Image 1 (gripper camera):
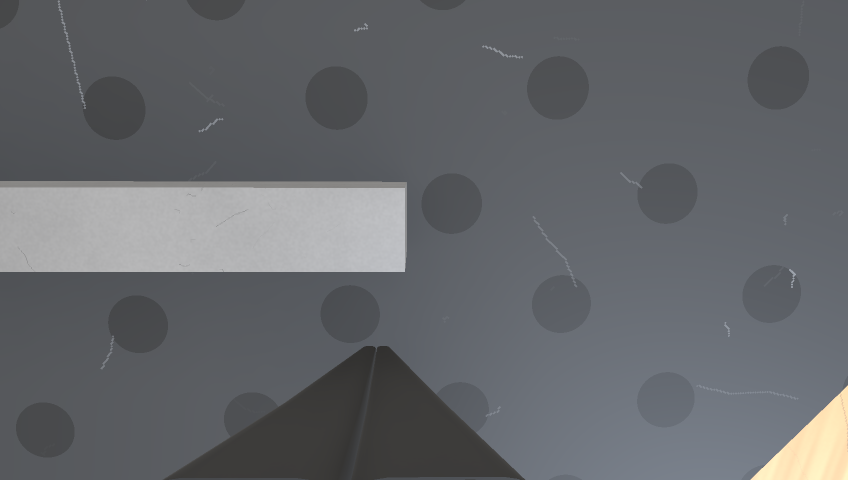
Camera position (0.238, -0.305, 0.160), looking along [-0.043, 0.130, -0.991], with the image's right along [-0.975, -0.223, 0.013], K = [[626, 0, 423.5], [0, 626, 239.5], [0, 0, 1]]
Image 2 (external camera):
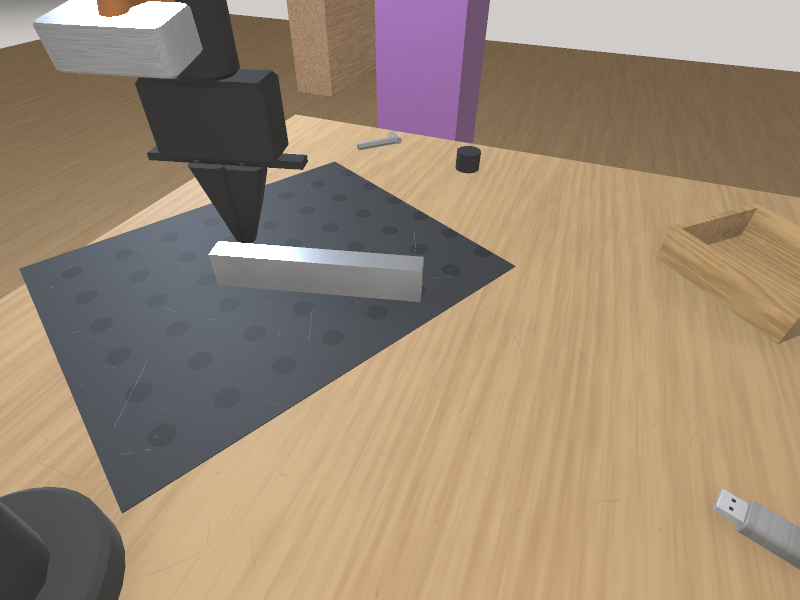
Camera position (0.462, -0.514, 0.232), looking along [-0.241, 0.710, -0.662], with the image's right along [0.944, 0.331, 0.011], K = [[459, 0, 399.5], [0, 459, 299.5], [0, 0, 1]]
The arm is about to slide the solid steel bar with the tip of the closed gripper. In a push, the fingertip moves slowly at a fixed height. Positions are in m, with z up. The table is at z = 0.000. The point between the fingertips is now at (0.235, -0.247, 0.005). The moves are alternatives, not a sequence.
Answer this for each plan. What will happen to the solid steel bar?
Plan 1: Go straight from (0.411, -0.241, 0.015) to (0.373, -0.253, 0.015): It slides along with almost no turn.
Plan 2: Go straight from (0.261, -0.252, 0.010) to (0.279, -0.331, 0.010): It slides, and turns counterclockwise by about 40° (seen from above).
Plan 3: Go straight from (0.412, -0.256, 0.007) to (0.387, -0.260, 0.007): It slides along with almost no turn.
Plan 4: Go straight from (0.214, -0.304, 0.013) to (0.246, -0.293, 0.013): It slides along with almost no turn.
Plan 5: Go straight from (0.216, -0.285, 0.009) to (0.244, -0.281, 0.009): It slides along with almost no turn.
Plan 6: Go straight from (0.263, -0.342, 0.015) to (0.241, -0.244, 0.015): It slides, and turns clockwise by about 35° (seen from above).
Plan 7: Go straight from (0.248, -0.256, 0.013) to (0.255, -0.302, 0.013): It slides, and turns counterclockwise by about 20° (seen from above).
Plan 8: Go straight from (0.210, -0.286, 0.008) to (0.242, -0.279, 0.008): It slides along with almost no turn.
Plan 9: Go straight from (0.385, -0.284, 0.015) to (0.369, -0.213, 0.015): It slides, and turns counterclockwise by about 35° (seen from above).
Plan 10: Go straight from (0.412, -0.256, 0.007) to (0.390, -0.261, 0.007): It slides along with almost no turn.
